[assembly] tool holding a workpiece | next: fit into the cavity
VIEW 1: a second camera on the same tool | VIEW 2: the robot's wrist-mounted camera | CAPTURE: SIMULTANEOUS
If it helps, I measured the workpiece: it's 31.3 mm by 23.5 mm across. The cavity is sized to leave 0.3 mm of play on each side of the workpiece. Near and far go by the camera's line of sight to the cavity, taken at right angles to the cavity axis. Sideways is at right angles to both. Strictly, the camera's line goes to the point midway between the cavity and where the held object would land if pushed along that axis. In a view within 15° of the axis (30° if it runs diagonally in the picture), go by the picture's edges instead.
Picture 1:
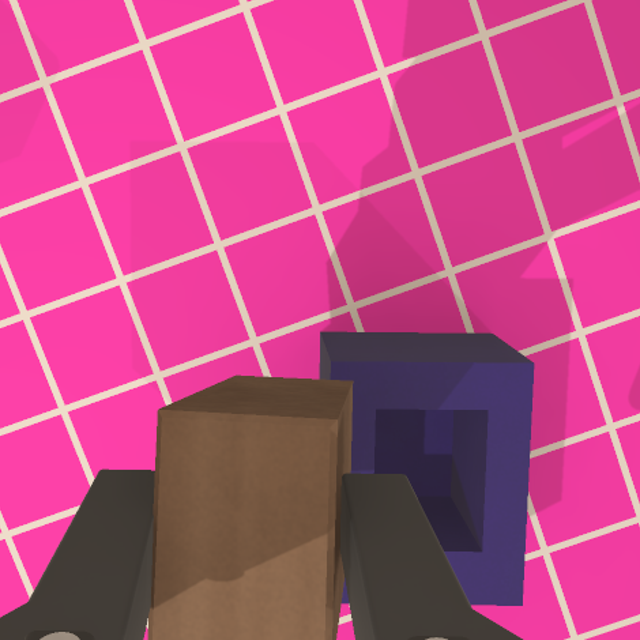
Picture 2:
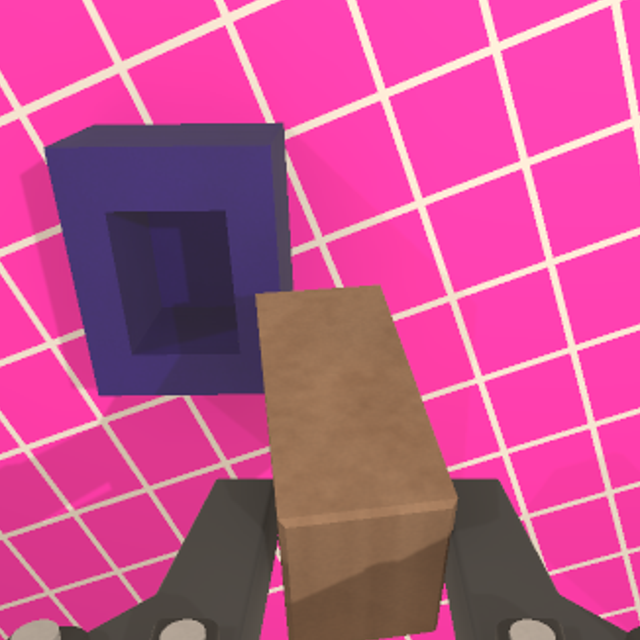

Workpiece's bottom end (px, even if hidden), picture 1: (291, 457)
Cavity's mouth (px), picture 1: (429, 481)
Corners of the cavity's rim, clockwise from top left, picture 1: (375, 409), (488, 410), (482, 551), (372, 550)
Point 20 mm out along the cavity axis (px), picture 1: (452, 524)
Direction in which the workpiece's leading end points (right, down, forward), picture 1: [0.16, 0.08, 0.98]
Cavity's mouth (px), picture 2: (176, 286)
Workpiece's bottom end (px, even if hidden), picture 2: (319, 353)
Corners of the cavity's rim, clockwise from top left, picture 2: (104, 211), (225, 210), (240, 353), (131, 355)
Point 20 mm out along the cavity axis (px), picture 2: (152, 324)
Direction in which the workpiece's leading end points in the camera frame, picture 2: [-0.16, -0.64, 0.75]
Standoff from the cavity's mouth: 12.4 mm
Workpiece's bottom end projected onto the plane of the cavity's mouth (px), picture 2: (322, 328)
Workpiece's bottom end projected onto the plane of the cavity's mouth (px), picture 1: (289, 435)
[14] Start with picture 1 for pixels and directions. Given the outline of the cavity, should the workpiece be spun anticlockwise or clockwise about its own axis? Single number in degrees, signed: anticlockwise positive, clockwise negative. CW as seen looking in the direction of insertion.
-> 1
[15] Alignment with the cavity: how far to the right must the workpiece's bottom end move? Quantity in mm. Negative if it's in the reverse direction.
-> 25.4
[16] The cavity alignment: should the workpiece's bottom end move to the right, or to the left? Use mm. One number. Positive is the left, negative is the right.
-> -25.4
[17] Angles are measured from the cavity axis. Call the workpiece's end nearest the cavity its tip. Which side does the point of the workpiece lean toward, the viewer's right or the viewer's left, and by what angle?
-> The viewer's right, 5°
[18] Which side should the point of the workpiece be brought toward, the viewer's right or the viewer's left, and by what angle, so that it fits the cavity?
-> The viewer's left, 5°
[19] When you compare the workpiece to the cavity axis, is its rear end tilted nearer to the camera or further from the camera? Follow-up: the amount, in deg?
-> 13 degrees nearer
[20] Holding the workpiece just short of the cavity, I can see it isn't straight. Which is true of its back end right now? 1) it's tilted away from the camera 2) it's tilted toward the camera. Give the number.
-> 2
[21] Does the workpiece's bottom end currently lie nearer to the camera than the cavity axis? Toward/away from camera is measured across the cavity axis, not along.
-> Yes
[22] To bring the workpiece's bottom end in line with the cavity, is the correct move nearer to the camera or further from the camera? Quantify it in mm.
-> 19.5 mm further
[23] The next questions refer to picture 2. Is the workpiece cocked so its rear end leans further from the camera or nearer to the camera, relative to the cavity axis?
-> Further
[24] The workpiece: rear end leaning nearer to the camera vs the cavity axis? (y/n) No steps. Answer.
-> No
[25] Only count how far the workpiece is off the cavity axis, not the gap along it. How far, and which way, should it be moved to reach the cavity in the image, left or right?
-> 32.0 mm left
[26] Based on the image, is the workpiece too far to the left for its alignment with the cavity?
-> No
